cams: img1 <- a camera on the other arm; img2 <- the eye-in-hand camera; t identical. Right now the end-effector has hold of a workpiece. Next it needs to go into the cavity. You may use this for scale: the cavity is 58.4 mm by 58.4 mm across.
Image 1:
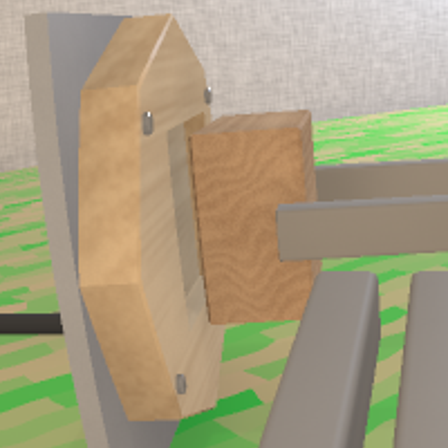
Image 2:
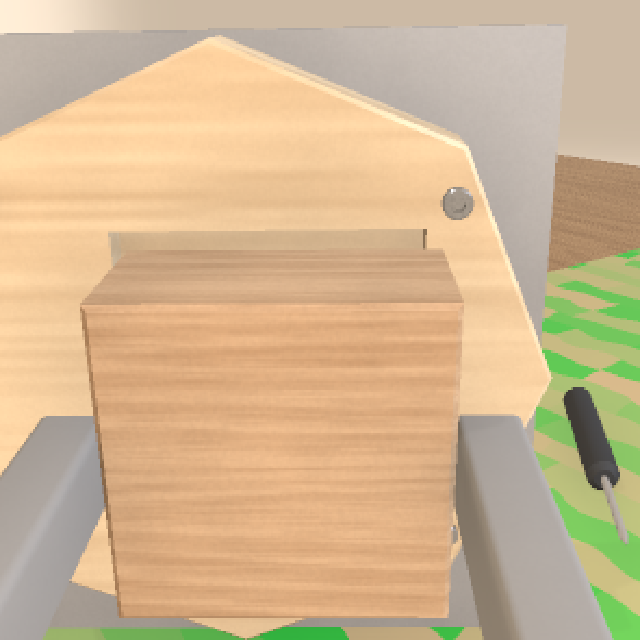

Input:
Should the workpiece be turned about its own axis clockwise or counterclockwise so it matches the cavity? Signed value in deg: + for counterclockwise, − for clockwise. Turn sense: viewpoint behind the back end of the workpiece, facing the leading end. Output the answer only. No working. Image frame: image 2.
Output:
0
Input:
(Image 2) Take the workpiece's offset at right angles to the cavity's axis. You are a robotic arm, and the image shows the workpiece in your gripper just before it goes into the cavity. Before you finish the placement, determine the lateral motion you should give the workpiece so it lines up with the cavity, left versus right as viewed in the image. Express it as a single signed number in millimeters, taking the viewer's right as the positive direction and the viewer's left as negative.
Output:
-3 mm
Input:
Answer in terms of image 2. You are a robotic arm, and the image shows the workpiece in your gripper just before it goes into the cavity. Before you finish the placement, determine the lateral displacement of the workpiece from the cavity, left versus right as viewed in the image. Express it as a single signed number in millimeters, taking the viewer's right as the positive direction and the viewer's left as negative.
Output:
+3 mm
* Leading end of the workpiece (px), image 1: [213, 212]
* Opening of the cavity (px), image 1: [196, 212]
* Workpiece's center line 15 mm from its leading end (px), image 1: [259, 208]
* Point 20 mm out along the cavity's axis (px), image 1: [258, 207]
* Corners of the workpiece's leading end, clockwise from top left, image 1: [188, 138], [219, 119], [233, 269], [208, 320]
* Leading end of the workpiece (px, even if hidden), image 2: [289, 392]
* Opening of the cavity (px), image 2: [273, 377]
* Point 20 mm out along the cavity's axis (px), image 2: [264, 422]
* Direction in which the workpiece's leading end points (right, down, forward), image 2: [0.02, -0.38, 0.92]
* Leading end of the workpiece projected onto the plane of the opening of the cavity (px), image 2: [290, 382]
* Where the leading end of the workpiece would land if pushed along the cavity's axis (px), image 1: [198, 213]
